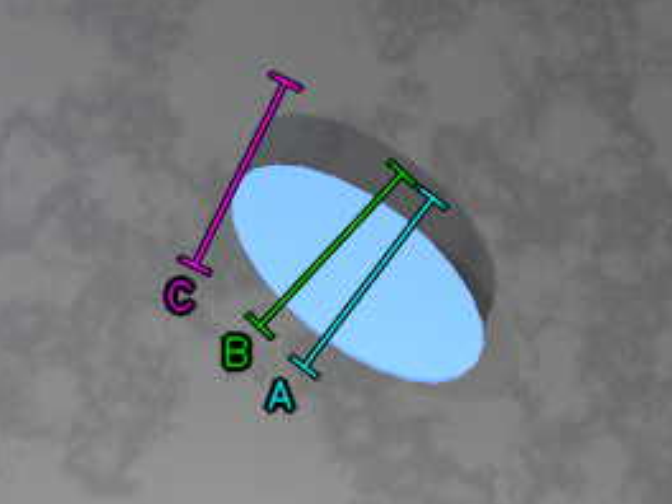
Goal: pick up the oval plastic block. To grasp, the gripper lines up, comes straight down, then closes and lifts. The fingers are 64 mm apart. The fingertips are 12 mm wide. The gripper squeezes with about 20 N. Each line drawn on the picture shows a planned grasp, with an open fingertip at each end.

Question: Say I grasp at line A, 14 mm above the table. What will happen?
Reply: It's held firmly, and lifts cleanly.
